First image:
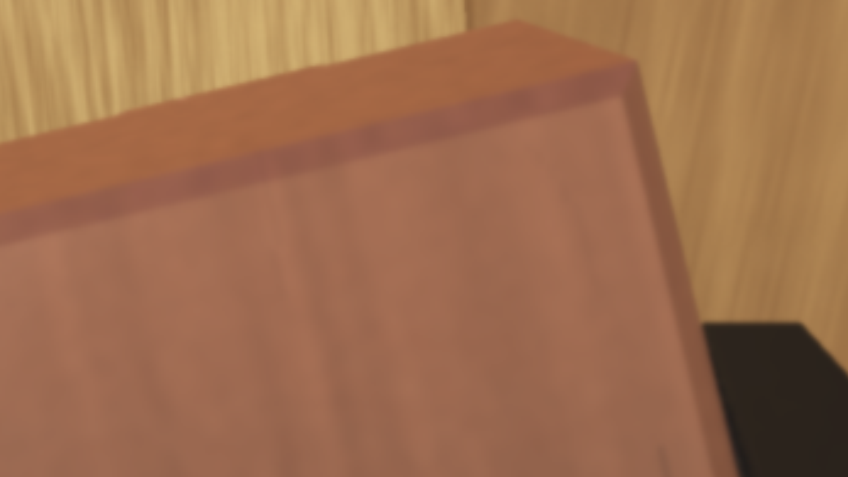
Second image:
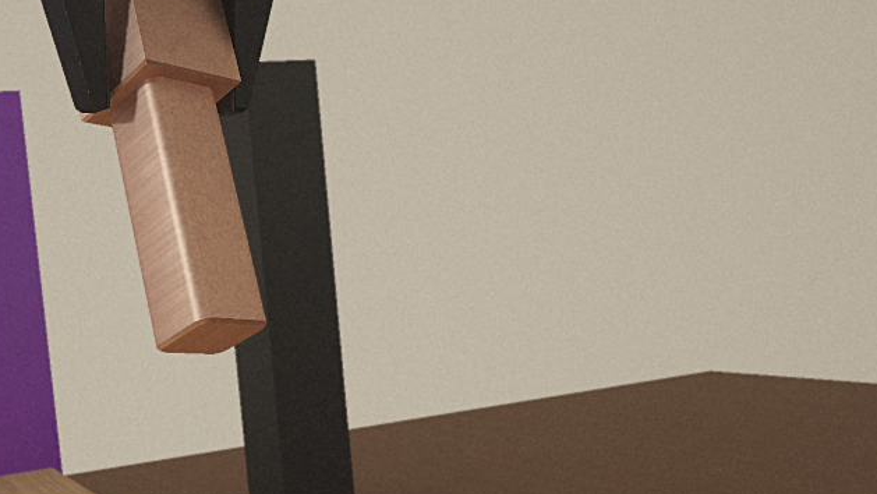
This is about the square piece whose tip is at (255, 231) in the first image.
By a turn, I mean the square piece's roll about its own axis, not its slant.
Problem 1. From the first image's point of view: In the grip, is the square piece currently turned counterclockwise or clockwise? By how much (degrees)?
Counterclockwise, 14 deg
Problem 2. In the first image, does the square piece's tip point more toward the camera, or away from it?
Away
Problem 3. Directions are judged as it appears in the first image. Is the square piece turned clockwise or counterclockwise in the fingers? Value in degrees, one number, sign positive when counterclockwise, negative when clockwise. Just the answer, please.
+14
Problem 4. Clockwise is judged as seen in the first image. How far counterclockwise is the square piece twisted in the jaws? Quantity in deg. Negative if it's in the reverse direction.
+14
